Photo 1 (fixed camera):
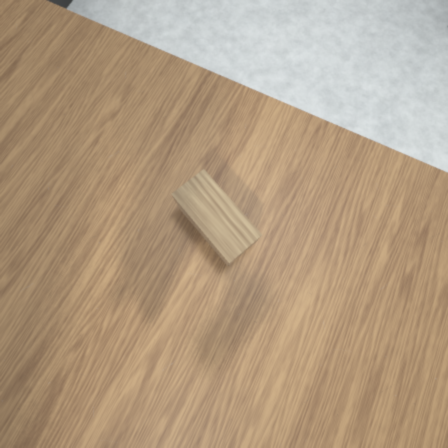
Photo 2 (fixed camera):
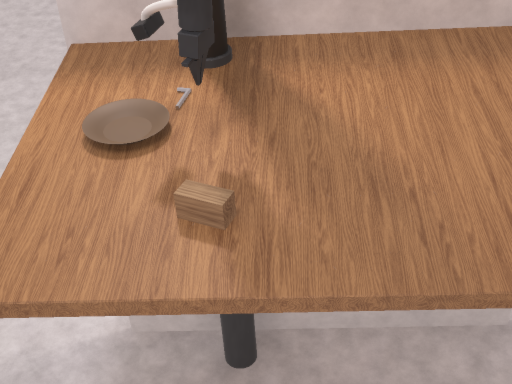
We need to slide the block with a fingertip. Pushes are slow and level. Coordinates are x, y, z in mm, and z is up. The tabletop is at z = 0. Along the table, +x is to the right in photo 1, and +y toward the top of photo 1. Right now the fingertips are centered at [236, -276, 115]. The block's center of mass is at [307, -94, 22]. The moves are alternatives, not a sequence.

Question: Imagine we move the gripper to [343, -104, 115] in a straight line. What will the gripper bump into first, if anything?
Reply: Nothing

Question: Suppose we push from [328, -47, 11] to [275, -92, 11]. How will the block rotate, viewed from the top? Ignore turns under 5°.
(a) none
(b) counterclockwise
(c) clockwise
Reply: b

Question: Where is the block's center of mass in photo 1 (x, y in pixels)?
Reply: [216, 220]

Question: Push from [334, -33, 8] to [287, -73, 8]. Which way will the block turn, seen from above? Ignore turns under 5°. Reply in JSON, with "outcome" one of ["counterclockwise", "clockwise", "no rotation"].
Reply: {"outcome": "counterclockwise"}

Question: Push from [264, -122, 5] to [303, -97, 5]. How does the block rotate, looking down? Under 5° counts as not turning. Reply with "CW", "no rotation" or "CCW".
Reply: no rotation

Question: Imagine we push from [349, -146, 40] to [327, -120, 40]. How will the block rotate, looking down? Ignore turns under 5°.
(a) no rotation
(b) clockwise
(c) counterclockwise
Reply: a

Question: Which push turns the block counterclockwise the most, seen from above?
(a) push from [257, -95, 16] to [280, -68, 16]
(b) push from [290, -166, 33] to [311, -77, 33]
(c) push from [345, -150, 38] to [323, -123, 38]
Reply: (b)
